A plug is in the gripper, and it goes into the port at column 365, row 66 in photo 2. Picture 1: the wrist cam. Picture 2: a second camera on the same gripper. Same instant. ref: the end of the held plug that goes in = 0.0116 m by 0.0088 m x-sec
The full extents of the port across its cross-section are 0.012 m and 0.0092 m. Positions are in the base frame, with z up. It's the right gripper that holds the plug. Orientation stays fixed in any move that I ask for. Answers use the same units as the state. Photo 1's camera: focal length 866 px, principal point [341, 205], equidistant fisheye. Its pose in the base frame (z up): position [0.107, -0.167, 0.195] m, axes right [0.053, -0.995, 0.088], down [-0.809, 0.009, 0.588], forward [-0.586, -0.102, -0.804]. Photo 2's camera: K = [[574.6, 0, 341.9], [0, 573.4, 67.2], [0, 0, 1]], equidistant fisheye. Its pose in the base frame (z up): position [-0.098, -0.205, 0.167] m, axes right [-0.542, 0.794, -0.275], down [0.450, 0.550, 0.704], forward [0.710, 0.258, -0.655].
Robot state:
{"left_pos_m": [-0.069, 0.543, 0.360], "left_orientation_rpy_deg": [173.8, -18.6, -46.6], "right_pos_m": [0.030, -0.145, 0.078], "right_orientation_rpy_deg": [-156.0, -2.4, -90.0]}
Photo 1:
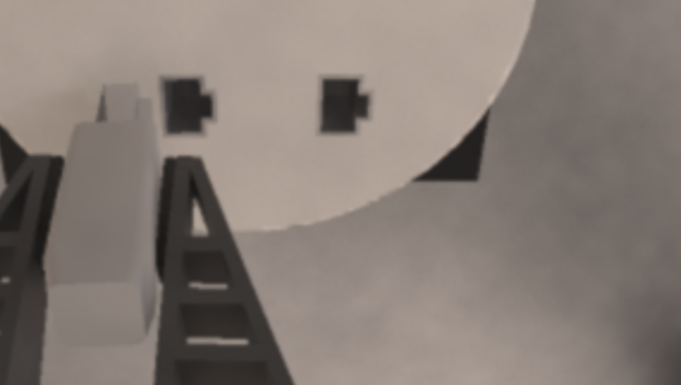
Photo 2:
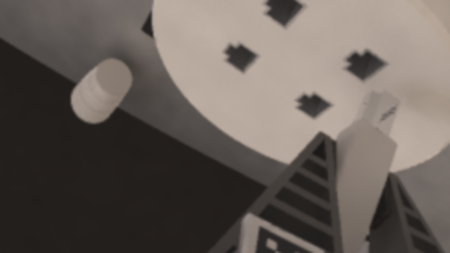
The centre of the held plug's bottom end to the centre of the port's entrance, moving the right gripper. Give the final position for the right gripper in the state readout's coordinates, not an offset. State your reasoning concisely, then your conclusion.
Now at [0.030, -0.145, 0.078]
Move by [-0.003, -0.011, -0.006]
x: 0.030 - 0.003 = 0.027
y: -0.145 - 0.011 = -0.156
z: 0.078 - 0.006 = 0.072
=> [0.027, -0.156, 0.072]
